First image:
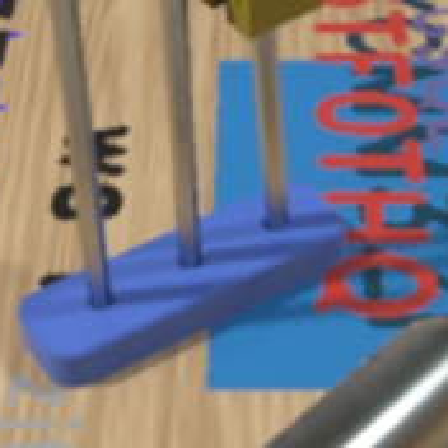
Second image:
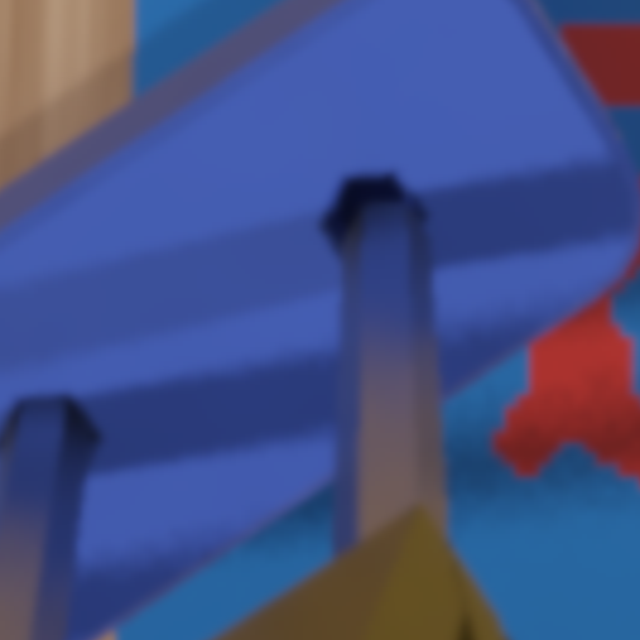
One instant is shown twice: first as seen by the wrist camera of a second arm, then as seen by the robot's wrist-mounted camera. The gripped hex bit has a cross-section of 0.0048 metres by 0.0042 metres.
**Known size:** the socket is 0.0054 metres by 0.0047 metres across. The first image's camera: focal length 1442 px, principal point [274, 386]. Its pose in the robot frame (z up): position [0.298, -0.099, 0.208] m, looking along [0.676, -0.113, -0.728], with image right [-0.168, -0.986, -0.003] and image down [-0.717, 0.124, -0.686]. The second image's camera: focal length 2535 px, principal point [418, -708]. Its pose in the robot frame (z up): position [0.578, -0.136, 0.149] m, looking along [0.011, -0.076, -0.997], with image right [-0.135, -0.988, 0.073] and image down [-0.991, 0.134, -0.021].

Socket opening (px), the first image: [274, 221]
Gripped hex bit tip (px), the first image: [277, 223]
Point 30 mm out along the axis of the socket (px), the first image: [273, 104]
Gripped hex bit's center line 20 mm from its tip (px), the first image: [272, 149]
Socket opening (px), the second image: [373, 220]
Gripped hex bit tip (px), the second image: [386, 238]
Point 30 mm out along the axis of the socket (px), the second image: [412, 459]
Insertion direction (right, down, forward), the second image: [-0.07, 0.02, 1.00]
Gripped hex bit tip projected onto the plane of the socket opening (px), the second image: [386, 237]
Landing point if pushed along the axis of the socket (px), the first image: [277, 224]
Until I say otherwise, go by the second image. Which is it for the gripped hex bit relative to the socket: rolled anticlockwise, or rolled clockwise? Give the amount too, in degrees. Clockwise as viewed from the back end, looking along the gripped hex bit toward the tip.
0.0°
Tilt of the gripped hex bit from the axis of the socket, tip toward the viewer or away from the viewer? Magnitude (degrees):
0.7° toward
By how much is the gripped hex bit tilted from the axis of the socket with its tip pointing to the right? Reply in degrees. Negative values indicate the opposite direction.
3.4
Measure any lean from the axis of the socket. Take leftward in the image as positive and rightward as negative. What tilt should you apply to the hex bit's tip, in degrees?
3.4°
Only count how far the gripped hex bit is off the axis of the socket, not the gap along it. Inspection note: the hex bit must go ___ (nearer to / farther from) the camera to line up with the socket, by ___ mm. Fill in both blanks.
Nearer to, 1.0 mm
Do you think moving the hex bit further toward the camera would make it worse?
No
